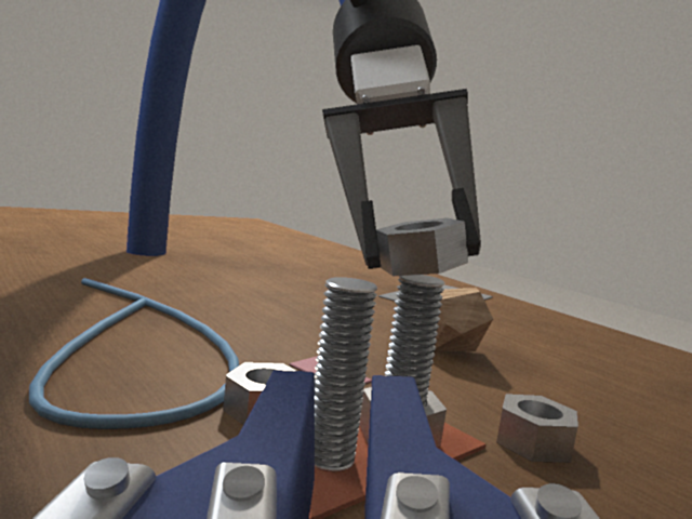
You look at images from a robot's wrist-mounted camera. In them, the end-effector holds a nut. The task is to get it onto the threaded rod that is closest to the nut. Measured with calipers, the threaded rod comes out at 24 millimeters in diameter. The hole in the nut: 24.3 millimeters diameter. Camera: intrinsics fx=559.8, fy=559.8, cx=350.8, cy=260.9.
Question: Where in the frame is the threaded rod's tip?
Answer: (421, 278)
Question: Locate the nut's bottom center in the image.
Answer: (423, 265)
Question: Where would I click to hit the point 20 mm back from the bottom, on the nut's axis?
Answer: (419, 226)
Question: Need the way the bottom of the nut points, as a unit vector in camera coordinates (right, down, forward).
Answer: [0.14, 0.97, 0.19]
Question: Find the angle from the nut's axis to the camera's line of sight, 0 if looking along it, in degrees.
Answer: 77.9°
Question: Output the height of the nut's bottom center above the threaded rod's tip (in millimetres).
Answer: 6.3 mm
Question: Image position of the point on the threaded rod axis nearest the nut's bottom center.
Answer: (423, 266)
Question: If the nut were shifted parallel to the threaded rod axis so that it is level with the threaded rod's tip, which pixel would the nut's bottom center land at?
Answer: (421, 278)
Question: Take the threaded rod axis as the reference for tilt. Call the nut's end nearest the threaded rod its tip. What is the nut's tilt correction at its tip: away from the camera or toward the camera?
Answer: The tip needs 3.5° toward the camera.
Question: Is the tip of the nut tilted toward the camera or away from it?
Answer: away
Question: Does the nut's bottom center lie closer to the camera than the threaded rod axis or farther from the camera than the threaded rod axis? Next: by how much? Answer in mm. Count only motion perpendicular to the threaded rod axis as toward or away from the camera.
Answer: Hard to tell from this view: somewhere between 4.0 mm closer and 10.0 mm farther. I'd look again from closer, or from another side.
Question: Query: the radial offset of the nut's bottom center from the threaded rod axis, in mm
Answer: 0.1 mm
